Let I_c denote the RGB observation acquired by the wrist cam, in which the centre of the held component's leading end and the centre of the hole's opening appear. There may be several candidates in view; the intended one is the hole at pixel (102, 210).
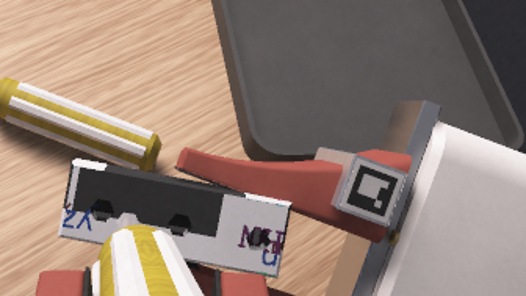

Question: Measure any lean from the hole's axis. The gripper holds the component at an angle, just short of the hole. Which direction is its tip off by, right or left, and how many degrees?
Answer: Left, 4.4 degrees
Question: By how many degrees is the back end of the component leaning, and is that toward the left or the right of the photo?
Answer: 4.4°, toward the right.
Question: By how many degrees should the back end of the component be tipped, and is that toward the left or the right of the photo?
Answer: 4.4°, toward the left.
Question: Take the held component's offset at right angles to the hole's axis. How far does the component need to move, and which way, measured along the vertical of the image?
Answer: 1.4 mm toward the top
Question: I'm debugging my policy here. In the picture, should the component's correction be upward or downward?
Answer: Upward
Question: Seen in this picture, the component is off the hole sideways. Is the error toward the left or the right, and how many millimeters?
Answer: Toward the right, 8.2 mm
